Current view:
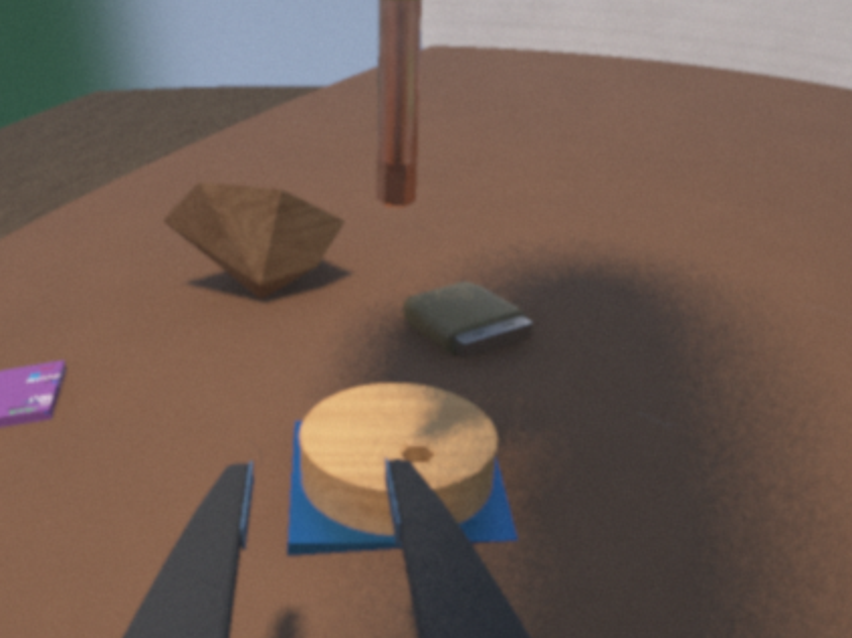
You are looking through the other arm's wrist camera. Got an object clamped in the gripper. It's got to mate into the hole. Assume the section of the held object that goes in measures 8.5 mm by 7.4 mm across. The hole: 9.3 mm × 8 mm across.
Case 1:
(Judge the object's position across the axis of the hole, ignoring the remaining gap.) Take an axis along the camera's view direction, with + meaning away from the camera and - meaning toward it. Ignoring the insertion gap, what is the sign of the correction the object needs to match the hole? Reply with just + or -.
+

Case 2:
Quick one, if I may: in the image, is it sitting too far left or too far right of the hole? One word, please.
left

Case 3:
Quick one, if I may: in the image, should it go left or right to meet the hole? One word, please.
right

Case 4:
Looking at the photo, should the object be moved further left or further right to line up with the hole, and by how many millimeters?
Further right, 7.1 mm

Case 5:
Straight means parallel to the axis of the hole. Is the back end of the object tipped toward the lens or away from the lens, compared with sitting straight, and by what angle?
Toward the lens, 3°

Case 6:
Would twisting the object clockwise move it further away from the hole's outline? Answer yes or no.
Yes

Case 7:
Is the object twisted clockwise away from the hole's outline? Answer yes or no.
Yes
